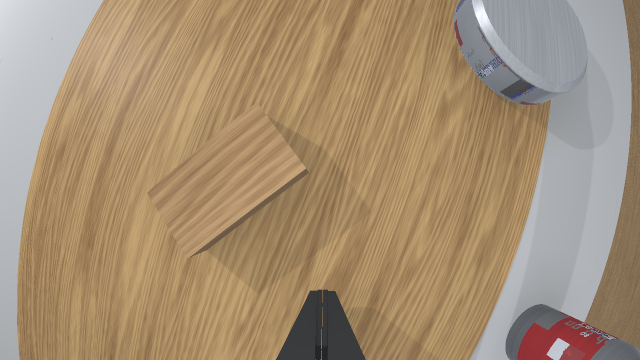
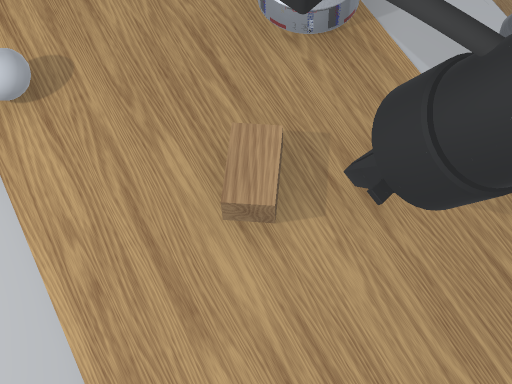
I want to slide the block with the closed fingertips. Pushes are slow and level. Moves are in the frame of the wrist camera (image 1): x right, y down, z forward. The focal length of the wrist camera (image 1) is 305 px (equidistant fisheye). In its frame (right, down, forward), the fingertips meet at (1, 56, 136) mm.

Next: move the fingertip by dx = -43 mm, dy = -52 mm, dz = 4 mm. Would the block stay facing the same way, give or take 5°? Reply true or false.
true

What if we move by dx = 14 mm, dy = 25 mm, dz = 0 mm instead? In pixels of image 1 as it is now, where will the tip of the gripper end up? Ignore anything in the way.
(350, 341)

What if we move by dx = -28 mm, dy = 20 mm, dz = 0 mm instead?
(266, 332)
